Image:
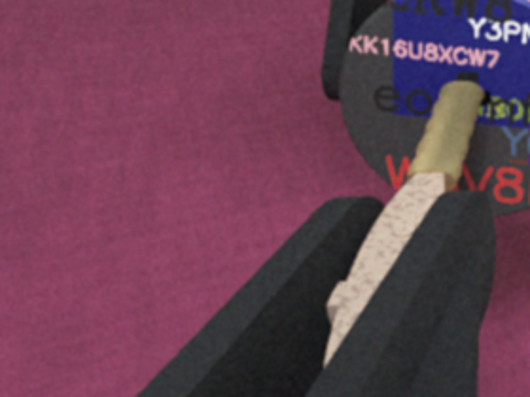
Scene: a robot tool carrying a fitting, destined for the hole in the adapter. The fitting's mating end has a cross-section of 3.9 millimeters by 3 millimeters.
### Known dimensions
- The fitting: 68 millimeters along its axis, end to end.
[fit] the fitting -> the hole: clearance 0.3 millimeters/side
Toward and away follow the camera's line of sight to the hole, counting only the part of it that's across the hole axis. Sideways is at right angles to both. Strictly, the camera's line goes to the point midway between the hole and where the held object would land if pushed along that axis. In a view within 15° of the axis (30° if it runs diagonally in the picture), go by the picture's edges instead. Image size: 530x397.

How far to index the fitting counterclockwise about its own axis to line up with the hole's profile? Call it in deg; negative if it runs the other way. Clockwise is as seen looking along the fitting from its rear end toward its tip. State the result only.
-3
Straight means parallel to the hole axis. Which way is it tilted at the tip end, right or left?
left
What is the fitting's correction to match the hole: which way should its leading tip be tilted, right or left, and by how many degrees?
Right, 9 degrees
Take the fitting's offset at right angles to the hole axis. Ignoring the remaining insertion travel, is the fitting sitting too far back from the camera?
No.
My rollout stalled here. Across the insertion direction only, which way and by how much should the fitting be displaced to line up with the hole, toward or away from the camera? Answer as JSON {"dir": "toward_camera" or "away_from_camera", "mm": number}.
{"dir": "away_from_camera", "mm": 2.6}
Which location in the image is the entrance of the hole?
[479, 96]
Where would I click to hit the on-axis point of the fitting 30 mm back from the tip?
[431, 181]
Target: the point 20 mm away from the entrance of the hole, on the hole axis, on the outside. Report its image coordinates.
[442, 154]
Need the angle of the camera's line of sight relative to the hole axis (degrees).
31°
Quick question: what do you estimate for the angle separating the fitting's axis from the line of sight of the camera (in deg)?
31°
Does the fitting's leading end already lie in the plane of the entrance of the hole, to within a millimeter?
yes
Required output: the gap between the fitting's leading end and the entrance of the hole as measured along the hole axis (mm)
0.4 mm
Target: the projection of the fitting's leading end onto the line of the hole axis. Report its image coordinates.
[478, 97]
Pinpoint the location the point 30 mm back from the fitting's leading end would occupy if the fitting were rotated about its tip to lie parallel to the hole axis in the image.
[402, 166]
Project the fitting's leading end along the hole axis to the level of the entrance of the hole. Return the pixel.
[468, 75]
